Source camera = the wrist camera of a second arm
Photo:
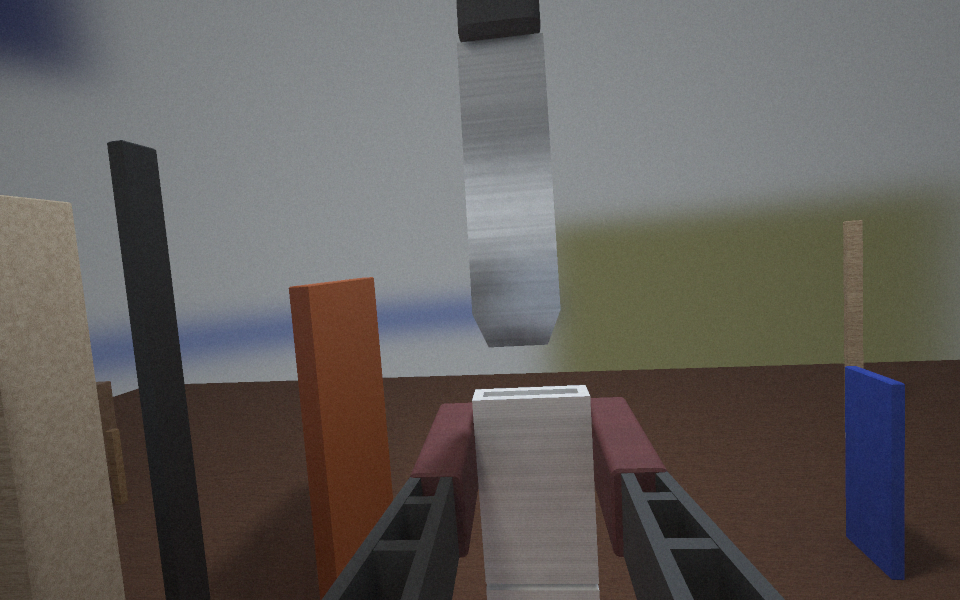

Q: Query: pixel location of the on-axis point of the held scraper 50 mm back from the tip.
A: (505, 136)
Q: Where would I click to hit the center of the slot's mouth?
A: (530, 392)
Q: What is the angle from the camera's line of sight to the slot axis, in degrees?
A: 72 deg
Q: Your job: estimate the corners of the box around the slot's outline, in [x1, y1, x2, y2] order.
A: [482, 388, 578, 396]
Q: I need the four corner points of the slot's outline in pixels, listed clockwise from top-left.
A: (483, 392), (576, 388), (578, 393), (482, 396)
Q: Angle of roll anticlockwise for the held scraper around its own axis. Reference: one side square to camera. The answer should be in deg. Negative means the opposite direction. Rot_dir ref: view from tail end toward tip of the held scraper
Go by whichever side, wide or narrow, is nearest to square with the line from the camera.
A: -1
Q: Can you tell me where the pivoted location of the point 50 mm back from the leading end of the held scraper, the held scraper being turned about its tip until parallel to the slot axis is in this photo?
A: (504, 127)
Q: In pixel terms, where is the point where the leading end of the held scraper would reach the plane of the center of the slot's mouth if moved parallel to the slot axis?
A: (520, 389)
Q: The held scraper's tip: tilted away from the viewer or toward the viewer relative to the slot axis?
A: Toward
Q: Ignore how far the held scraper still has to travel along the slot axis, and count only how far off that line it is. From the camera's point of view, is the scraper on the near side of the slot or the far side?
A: The far side.
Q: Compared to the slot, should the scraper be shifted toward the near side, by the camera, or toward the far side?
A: Toward the near side, 2 mm.
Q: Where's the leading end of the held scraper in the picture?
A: (518, 345)
